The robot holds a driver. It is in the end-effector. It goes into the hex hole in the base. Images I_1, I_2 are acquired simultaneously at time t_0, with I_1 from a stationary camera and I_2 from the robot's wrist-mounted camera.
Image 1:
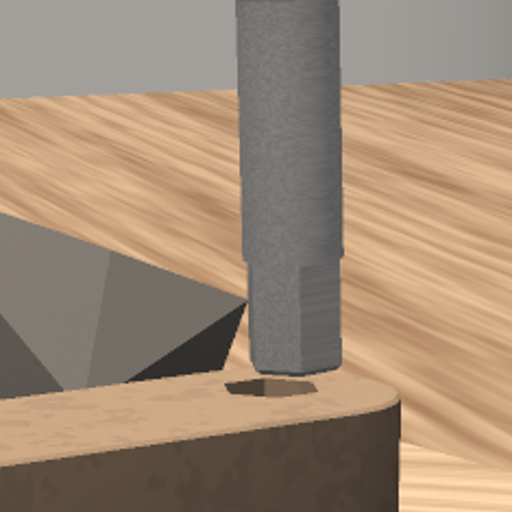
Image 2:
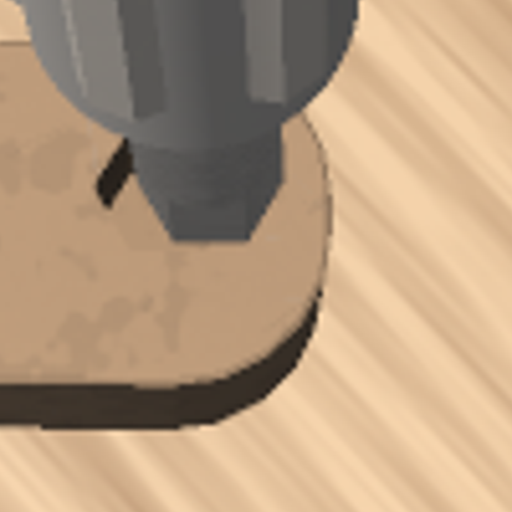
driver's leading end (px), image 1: [295, 367]
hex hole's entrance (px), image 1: [271, 387]
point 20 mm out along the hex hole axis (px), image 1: [274, 163]
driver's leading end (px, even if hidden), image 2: [210, 183]
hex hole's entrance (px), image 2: [168, 187]
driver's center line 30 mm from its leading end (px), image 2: [195, 26]
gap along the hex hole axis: 1.6 mm
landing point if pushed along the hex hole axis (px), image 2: [210, 191]
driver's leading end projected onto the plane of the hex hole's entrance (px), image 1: [295, 384]
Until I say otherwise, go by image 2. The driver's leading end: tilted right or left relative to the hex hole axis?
right
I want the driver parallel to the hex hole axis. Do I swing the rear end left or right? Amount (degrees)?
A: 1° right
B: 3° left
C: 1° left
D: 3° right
D
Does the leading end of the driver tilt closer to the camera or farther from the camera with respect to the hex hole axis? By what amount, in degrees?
0°
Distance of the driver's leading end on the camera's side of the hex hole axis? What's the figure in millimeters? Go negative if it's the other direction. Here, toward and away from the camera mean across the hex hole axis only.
0.0
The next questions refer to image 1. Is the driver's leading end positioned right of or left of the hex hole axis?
right
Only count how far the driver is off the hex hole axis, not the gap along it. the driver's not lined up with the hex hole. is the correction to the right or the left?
to the left
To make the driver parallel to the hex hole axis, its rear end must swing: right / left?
right
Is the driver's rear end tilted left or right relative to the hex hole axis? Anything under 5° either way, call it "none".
none
